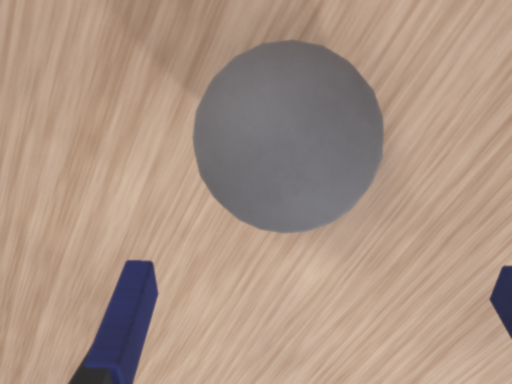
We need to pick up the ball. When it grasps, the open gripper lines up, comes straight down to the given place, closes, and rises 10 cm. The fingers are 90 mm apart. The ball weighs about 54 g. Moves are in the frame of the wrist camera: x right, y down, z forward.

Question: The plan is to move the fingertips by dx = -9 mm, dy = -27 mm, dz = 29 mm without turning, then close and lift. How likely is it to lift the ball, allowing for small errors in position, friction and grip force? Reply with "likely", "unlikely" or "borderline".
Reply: borderline
